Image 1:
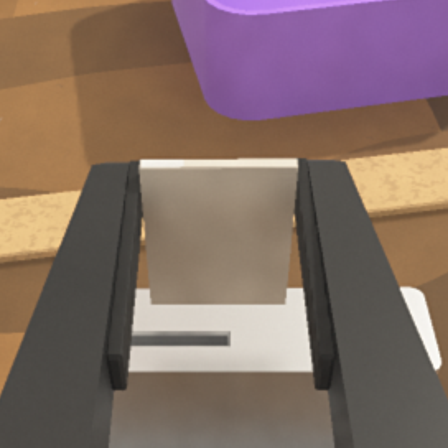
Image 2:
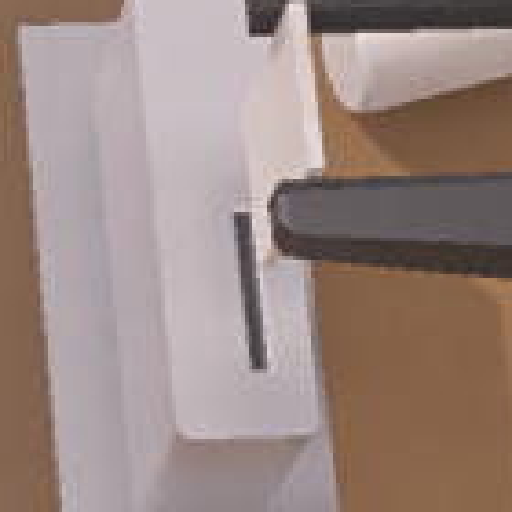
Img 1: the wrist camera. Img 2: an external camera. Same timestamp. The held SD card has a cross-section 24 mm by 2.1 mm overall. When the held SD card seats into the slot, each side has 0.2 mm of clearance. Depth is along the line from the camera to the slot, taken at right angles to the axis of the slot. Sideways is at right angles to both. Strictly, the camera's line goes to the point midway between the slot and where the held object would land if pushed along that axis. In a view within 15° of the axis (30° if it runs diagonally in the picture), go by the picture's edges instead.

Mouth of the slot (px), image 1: (162, 338)
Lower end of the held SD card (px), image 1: (217, 301)
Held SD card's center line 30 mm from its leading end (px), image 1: (218, 173)
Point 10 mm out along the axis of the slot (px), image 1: (160, 304)
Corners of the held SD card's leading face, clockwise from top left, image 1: (151, 296), (284, 296), (285, 305), (150, 305)
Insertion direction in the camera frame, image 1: [0.03, 0.74, 0.67]
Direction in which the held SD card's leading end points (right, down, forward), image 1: [0.03, 0.74, 0.67]
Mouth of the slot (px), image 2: (251, 289)
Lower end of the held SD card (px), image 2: (257, 190)
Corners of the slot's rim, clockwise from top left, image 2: (234, 210), (252, 210), (270, 369), (251, 370)
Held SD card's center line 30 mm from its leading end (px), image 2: (303, 90)
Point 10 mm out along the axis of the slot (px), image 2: (266, 260)
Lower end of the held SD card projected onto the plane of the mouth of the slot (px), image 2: (243, 221)
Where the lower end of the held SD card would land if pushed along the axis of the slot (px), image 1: (218, 337)
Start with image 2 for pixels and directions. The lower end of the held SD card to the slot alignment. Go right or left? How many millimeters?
Right, 5 mm
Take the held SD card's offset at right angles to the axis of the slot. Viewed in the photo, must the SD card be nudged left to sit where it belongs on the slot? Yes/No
No
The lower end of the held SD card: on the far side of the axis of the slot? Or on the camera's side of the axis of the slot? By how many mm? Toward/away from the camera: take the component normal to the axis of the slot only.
Far side, 9 mm
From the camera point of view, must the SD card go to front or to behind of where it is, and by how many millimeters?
To front, 9 mm
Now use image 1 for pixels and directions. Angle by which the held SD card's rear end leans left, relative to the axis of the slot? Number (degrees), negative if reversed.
0
